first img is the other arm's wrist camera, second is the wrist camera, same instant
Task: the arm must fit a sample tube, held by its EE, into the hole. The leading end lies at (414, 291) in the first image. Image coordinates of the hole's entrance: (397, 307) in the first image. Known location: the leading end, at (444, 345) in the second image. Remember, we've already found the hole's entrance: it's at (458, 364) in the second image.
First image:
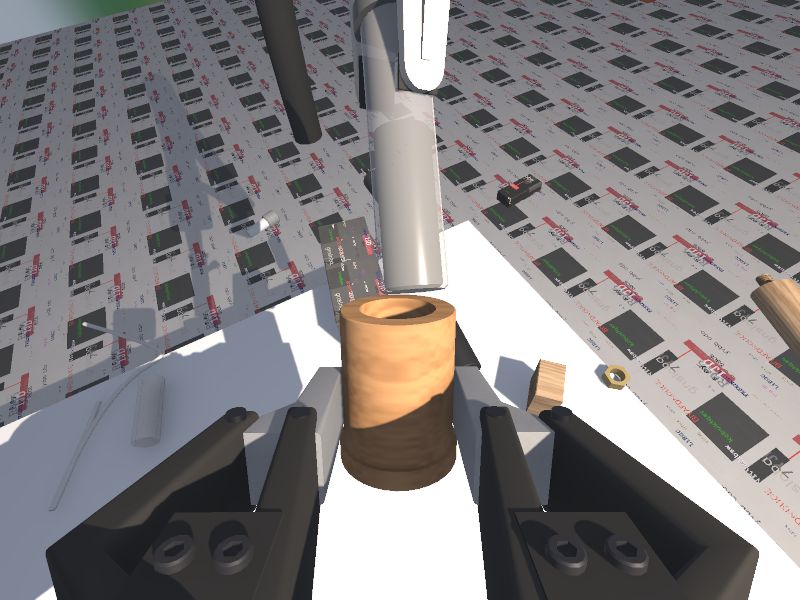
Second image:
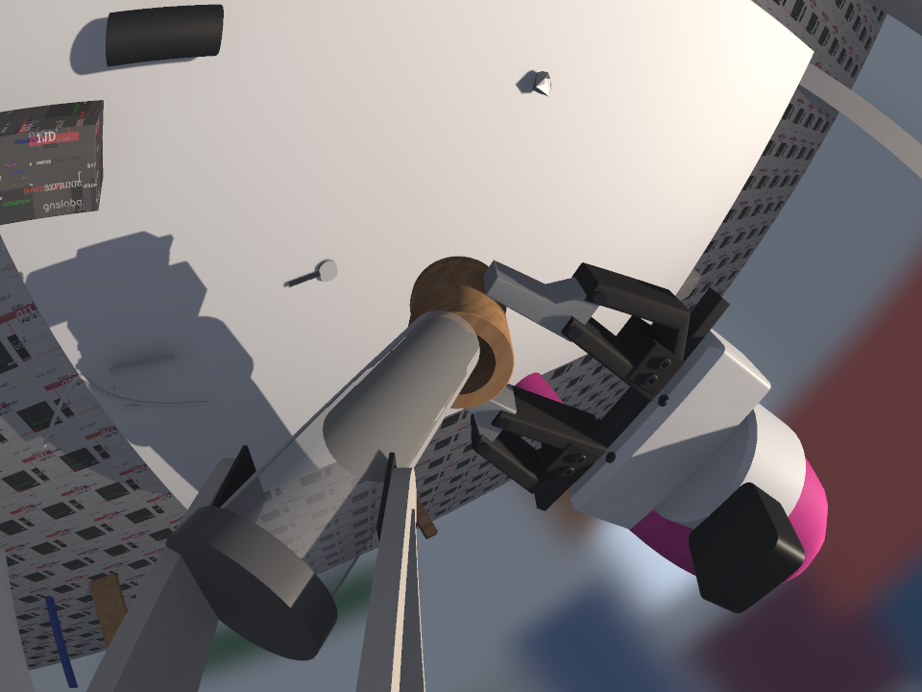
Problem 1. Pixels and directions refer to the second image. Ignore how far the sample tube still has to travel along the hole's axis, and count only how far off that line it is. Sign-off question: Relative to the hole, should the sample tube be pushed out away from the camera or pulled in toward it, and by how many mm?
Out away from the camera, 8.4 mm
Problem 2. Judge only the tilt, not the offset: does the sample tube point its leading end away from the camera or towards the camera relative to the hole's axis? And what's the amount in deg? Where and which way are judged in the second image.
Away, 4.6 degrees
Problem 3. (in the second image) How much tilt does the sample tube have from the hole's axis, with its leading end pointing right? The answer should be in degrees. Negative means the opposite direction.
16.8
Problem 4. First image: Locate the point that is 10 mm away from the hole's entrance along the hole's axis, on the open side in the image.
(397, 275)
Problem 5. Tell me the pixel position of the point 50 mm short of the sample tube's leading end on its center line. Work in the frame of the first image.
(402, 139)
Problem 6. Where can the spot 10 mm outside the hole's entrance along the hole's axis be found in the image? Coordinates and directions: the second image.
(458, 381)
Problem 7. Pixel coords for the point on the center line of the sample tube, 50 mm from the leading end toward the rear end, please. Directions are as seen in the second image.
(367, 440)
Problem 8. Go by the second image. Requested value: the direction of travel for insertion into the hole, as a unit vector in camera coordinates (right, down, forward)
[-0.01, -0.49, 0.87]
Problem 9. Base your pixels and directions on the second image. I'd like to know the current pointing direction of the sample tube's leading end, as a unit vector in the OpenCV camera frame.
[0.28, -0.39, 0.88]
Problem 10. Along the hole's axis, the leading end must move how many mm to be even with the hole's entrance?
3.4 mm
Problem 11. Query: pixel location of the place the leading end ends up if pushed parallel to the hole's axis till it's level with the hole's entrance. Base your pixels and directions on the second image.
(444, 339)
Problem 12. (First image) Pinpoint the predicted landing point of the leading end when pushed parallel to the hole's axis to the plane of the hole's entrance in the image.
(414, 301)
